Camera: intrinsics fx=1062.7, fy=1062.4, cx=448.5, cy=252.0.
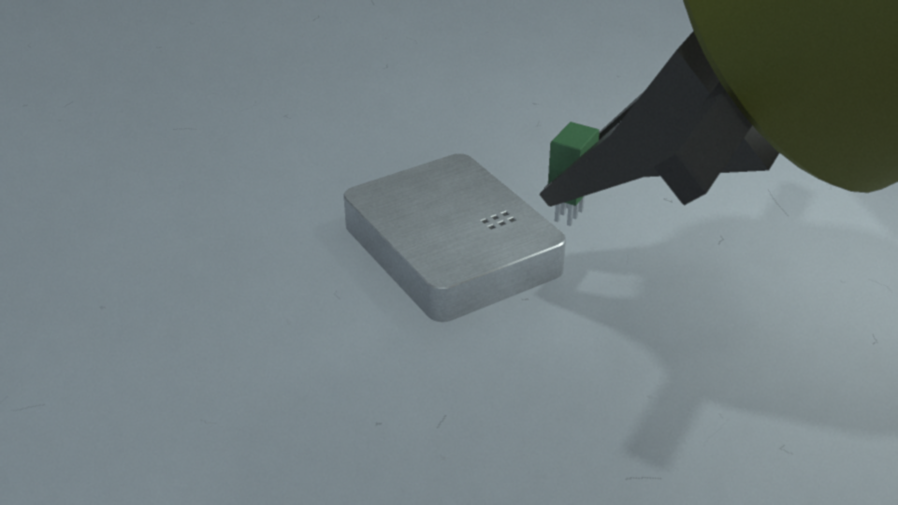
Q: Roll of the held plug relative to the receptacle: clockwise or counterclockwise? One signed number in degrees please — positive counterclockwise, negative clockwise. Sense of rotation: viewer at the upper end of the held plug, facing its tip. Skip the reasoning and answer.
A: 29
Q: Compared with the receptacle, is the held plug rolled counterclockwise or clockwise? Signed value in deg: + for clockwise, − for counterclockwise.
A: -29
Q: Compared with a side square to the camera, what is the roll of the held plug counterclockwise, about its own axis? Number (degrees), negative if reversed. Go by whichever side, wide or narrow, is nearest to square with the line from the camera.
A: -22
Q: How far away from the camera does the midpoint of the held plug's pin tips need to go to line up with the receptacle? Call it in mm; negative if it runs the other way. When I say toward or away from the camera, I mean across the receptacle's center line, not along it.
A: 22
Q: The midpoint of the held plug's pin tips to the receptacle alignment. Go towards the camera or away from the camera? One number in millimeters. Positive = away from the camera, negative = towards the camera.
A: 22
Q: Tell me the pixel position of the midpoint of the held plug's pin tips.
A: (568, 215)
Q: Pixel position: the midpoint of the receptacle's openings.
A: (498, 220)
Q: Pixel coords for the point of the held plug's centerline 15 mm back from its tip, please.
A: (572, 166)
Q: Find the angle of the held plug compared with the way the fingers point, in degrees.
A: 44
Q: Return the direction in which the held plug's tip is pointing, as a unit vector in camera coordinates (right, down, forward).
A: [0.00, 0.80, 0.60]
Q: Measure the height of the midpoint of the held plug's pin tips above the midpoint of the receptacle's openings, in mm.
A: 17
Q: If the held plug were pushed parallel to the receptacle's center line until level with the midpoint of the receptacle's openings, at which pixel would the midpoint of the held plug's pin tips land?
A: (564, 269)
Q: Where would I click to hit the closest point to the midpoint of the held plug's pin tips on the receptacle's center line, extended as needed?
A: (500, 168)
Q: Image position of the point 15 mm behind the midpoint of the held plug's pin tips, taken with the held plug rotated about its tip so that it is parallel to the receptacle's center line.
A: (572, 166)
